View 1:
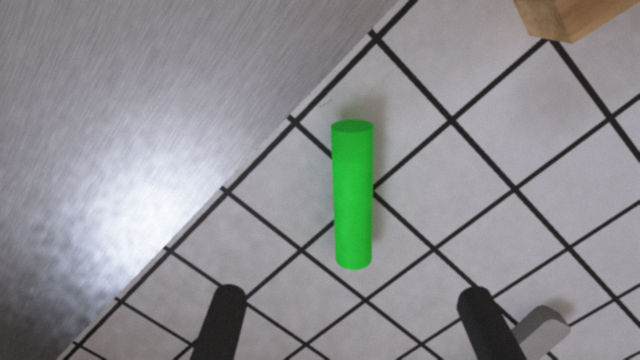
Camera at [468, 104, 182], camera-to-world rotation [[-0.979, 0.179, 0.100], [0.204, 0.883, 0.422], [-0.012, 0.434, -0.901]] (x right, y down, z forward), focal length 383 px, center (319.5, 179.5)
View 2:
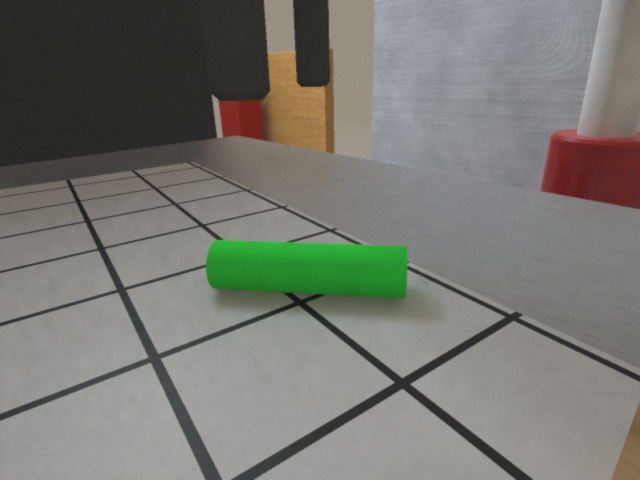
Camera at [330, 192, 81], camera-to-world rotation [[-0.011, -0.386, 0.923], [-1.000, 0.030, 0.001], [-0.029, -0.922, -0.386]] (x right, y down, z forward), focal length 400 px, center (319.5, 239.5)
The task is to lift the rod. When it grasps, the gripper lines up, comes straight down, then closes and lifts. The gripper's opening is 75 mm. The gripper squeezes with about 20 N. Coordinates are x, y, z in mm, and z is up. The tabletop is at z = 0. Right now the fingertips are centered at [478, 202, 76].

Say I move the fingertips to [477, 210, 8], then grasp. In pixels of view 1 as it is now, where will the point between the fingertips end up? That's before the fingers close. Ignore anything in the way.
[347, 216]

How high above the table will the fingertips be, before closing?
8 mm

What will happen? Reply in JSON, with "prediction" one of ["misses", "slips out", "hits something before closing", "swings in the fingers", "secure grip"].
{"prediction": "secure grip"}
